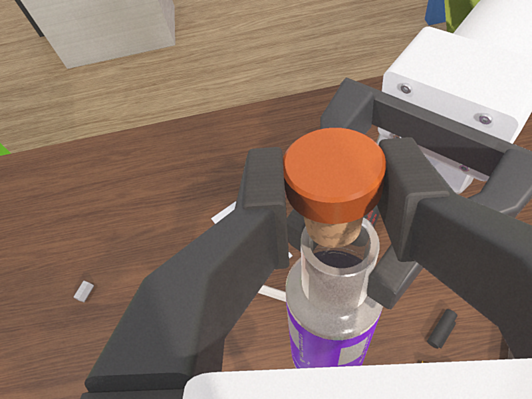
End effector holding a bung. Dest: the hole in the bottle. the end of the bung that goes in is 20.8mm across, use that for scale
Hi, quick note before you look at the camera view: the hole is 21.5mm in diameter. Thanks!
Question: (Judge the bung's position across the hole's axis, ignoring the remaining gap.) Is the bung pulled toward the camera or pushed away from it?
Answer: pushed
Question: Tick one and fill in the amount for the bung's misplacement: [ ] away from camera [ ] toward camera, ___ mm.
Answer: Away from camera, 1.6 mm
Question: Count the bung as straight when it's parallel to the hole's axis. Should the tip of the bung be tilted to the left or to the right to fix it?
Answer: The tip should be tilted to the left.
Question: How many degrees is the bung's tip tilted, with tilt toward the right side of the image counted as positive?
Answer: 3°
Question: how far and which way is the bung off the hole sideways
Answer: 2.8 mm left
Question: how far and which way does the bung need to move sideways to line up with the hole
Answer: 2.8 mm right
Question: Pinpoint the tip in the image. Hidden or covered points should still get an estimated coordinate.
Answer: (333, 224)
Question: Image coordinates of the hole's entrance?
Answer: (339, 241)
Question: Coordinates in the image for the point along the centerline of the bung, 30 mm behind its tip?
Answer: (332, 163)
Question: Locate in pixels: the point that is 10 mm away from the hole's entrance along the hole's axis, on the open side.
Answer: (341, 225)
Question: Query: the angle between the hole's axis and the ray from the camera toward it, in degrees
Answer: 32°
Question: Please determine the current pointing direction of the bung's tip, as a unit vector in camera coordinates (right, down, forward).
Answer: [0.13, 0.63, 0.77]
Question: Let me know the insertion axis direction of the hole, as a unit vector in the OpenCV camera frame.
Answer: [0.08, 0.61, 0.79]
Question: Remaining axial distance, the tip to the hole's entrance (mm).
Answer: 7.5 mm
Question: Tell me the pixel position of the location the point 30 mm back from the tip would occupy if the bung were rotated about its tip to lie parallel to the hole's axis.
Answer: (338, 164)
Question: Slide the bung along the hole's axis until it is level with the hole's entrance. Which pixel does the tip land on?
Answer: (332, 236)
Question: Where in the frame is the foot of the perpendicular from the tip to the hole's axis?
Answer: (341, 229)
